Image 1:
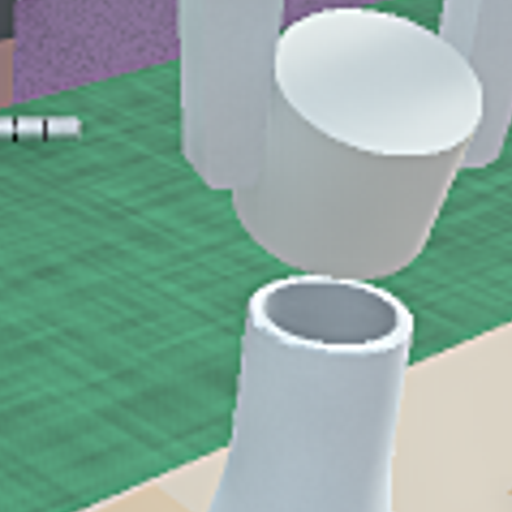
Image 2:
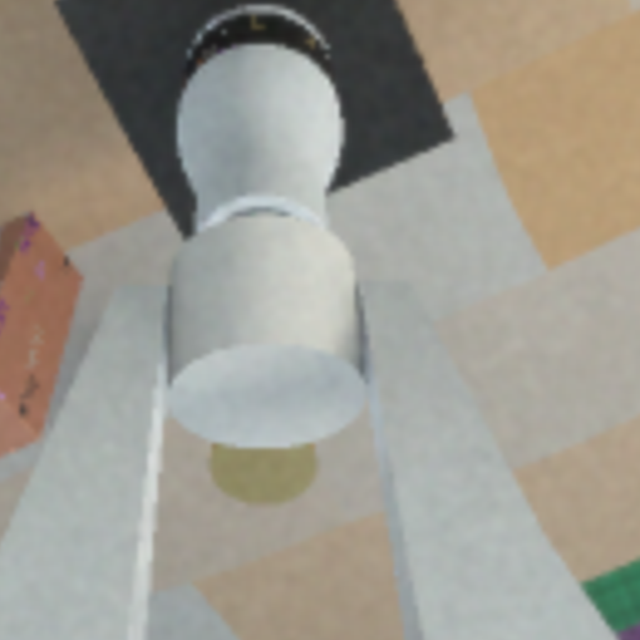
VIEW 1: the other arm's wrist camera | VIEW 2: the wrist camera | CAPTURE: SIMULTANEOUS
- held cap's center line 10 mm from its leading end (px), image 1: (357, 134)
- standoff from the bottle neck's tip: 10 mm
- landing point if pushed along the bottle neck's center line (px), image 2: (261, 231)
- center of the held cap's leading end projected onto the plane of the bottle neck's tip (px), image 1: (317, 296)
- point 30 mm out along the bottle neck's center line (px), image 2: (263, 407)
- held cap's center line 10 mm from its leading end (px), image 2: (265, 345)
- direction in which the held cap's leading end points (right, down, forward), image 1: [-0.14, 0.61, 0.78]

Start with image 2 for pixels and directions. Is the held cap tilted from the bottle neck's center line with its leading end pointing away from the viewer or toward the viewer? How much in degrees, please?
21° toward

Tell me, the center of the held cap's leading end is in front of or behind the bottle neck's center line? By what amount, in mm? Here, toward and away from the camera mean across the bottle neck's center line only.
3 mm in front
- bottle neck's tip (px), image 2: (261, 256)
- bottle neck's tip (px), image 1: (330, 312)
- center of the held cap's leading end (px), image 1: (329, 208)
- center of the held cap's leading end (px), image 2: (262, 272)
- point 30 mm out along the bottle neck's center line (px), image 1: (370, 24)

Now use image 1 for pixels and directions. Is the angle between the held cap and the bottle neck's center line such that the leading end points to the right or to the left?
left

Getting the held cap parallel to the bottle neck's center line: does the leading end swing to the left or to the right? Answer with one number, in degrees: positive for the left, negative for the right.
-10
